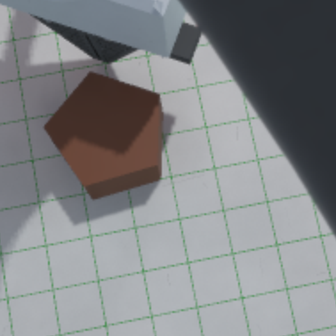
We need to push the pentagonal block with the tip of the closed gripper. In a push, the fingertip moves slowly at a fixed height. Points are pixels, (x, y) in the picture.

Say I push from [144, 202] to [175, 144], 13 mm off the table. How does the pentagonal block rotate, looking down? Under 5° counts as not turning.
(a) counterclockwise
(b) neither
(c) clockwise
a

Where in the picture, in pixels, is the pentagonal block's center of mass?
[110, 137]

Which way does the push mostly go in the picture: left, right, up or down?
up
